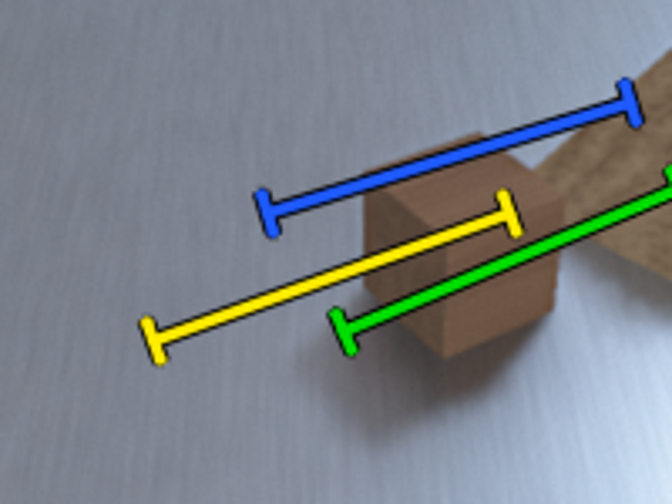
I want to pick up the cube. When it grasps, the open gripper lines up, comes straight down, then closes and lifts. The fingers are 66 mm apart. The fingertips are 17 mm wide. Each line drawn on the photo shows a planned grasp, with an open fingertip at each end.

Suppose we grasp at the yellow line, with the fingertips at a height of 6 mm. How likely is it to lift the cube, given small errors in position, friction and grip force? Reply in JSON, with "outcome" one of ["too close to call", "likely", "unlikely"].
{"outcome": "likely"}
